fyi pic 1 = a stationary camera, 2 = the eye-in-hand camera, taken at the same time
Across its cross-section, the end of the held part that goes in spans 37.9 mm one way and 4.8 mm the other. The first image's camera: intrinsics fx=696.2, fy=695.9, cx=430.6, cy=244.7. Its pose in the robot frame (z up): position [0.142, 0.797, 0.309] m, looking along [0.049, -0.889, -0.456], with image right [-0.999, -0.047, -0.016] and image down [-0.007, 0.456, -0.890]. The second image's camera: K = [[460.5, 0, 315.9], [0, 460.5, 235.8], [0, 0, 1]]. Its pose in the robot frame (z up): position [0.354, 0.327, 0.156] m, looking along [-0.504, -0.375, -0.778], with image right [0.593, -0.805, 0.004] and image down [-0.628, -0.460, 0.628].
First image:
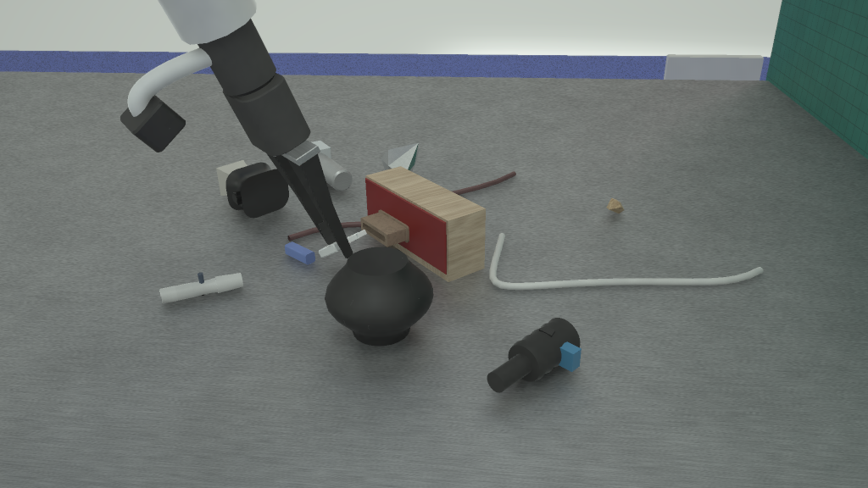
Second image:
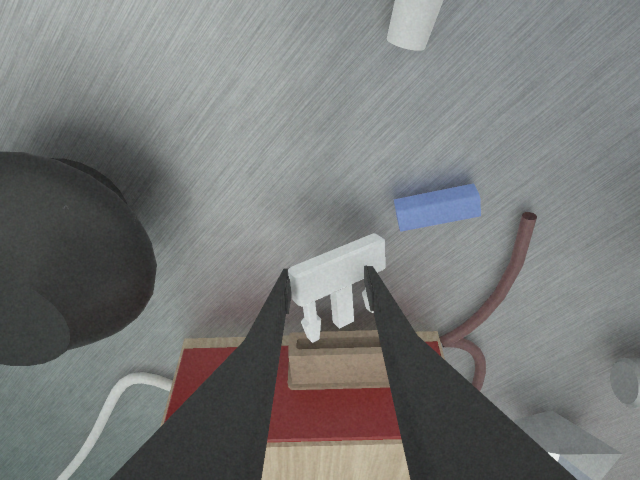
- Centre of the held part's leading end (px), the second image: (343, 322)
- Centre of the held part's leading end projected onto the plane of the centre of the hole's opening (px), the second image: (343, 344)

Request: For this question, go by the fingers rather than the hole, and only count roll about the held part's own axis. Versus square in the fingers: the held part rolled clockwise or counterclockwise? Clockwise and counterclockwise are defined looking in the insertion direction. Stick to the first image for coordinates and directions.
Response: Counterclockwise
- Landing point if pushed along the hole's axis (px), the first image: (372, 230)
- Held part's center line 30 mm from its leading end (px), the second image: (338, 263)

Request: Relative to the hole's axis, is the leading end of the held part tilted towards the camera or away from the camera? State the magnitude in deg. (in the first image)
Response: Towards, 2 deg

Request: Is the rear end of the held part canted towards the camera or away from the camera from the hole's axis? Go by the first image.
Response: Away

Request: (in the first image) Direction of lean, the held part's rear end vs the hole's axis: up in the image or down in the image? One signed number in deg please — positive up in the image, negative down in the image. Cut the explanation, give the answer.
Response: -9

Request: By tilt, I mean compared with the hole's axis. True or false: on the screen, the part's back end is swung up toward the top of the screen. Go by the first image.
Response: False
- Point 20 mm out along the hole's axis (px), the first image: (355, 238)
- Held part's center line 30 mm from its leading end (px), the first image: (331, 248)

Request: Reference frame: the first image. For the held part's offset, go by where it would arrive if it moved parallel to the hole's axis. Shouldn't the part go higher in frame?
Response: No

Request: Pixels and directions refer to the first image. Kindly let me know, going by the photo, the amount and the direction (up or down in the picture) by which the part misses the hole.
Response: Up, 1.8 mm
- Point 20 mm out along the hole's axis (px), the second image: (339, 312)
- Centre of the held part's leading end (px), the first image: (358, 234)
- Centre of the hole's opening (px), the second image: (340, 342)
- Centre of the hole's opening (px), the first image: (373, 232)

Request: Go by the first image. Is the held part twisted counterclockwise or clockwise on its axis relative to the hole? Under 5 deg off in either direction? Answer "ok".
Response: Counterclockwise

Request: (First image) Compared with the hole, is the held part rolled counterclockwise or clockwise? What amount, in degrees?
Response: Counterclockwise, 32 deg

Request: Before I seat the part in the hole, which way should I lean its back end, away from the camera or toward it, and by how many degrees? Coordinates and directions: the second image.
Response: Toward the camera, by 9 degrees.

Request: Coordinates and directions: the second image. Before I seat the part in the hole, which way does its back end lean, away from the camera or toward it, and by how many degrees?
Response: Away from the camera, by 9 degrees.
